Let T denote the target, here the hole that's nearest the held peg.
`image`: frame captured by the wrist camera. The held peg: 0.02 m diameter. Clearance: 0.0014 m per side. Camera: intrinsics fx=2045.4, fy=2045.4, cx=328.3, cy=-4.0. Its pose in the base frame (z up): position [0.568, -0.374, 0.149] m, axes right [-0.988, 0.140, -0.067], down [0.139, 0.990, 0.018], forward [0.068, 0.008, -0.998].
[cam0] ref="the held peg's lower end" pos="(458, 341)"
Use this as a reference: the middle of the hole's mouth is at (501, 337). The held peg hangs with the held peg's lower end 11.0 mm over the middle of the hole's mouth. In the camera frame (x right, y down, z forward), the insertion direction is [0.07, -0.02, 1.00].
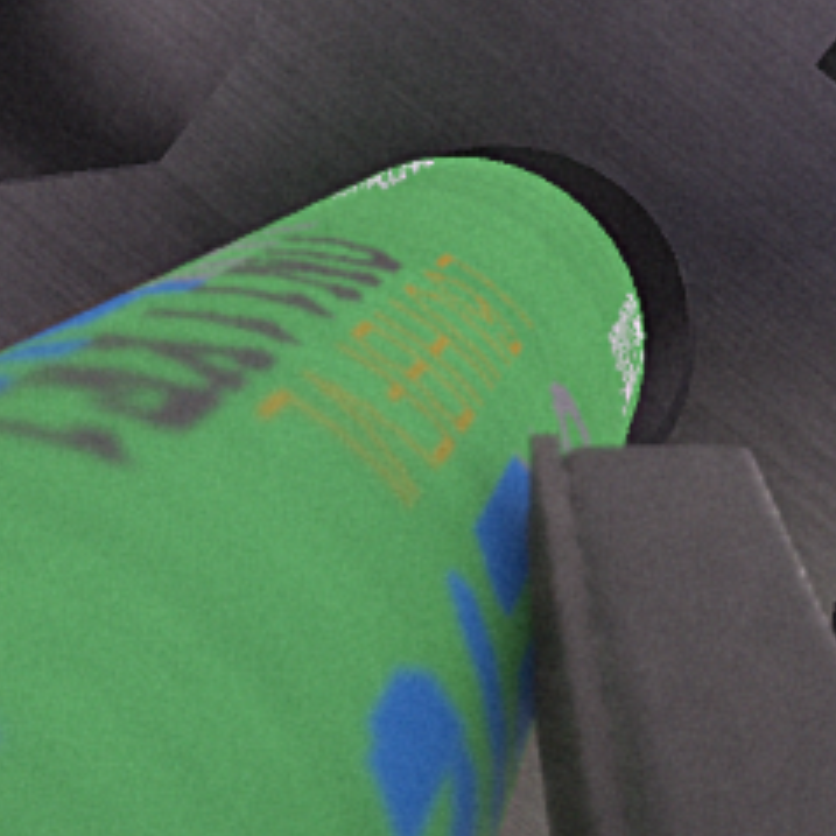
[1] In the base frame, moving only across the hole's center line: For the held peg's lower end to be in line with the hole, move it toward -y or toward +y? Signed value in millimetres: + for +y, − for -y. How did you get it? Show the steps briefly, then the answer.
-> Move to the right ≈ 2.5 mm, along [-0.99, 0.14, 0.00]
Move toward the bottom of the picture ≈ 1.8 mm, along [0.14, 0.99, 0.00]
y: 2.5 × 0.14 + 1.8 × 0.99 = 2.1 mm
Final answer: 2.1
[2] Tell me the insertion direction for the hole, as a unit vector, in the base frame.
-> [0.00, 0.00, -1.00]
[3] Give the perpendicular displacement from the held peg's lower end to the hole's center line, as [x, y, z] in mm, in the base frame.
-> [-2.2, 2.1, 0.0]
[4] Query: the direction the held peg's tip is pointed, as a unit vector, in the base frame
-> [-0.14, 0.03, -0.99]
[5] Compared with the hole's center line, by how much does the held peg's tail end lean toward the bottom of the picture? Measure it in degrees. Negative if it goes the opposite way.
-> -1
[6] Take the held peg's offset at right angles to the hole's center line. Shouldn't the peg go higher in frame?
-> No
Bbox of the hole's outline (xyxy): [309, 145, 695, 528]
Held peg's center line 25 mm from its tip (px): (370, 441)
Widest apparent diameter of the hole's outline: 387 px
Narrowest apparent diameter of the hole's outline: 379 px
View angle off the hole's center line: 10°
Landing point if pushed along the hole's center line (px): (458, 306)
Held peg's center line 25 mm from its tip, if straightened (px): (456, 452)
